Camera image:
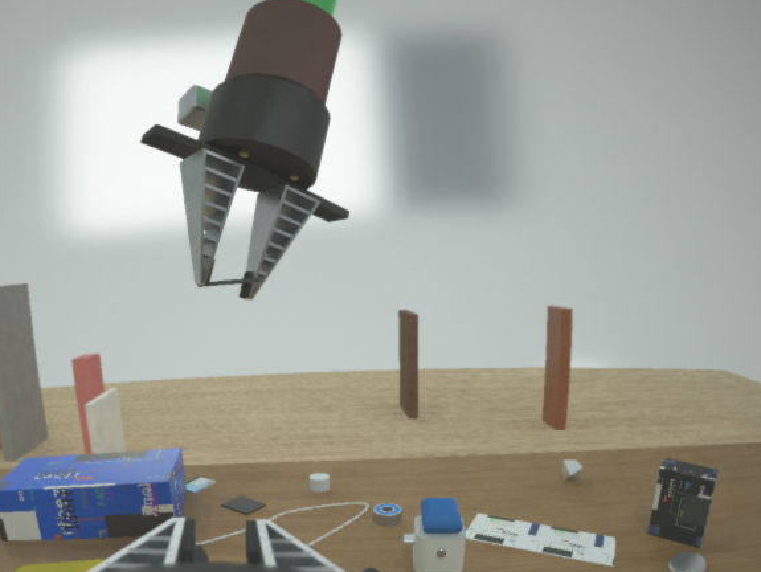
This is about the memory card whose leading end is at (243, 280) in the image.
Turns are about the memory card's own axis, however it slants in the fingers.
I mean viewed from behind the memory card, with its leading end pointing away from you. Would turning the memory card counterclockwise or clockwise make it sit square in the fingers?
Counterclockwise
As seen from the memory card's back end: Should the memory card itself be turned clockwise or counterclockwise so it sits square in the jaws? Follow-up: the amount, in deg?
Counterclockwise, 20.1°
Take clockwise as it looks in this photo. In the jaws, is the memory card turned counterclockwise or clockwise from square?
Counterclockwise
